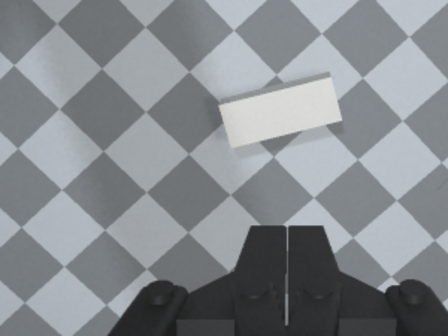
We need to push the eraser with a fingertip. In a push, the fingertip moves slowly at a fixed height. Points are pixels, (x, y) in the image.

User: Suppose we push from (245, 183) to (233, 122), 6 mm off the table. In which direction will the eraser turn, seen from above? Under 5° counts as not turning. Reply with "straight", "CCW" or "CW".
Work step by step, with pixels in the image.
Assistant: In the image, it goes mostly up.
The center of mass is at (280, 109).
The push's line passes left of the center of mass.
Pushing up, left of the center of mass, turns it clockwise.
Answer: CW
